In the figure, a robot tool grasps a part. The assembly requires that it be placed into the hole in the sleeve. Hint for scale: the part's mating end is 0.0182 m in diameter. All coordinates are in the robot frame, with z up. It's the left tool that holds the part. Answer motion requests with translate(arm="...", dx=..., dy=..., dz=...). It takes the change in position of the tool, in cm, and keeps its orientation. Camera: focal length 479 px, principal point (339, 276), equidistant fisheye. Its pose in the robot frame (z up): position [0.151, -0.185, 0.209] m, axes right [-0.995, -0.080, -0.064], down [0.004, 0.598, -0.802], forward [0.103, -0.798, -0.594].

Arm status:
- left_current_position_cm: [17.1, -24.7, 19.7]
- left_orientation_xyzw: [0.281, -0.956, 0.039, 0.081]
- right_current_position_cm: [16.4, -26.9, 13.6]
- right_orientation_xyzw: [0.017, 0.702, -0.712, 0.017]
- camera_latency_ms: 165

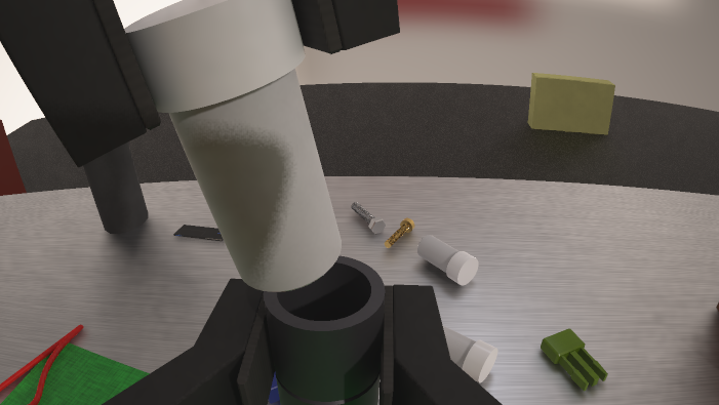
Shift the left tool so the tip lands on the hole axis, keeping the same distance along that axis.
translate(arm="left", dx=-0.4, dy=-0.8, dz=0.0)
